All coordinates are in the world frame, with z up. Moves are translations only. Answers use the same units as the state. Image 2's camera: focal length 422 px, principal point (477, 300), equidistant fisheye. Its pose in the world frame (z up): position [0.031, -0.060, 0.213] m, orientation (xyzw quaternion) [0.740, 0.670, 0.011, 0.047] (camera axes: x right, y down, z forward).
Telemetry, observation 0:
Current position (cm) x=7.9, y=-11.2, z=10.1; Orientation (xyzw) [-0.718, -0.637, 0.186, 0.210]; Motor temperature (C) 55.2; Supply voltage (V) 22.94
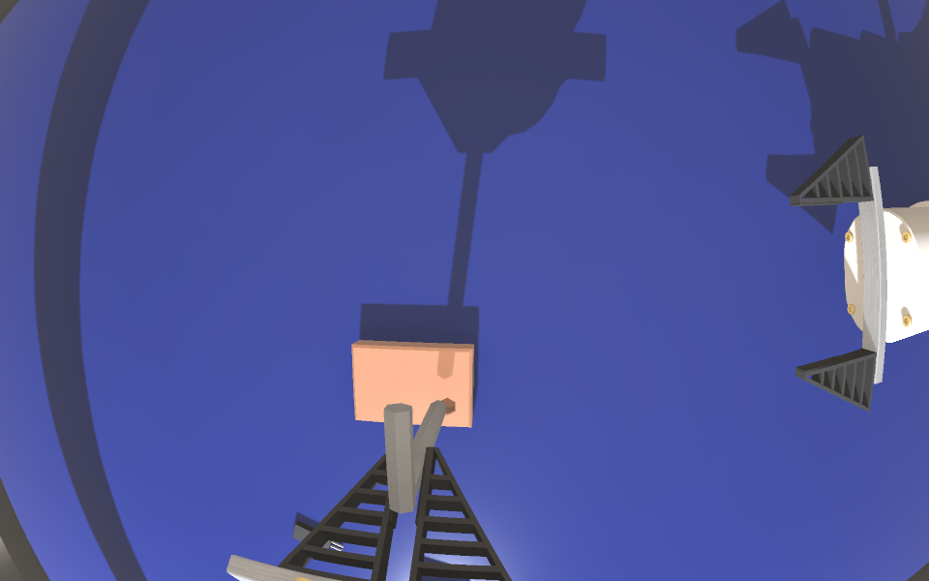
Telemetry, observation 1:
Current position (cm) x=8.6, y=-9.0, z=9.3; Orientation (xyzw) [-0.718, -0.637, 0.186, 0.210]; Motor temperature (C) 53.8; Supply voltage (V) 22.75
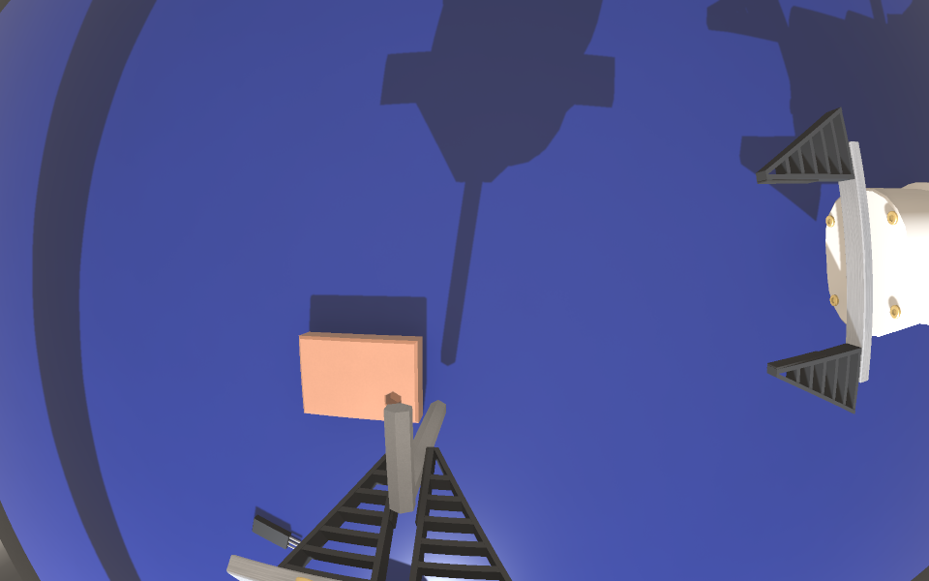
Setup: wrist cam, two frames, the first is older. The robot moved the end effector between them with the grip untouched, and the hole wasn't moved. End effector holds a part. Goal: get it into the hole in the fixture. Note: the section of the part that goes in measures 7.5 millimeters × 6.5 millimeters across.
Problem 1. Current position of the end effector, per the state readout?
x=8.6, y=-9.0, z=9.3
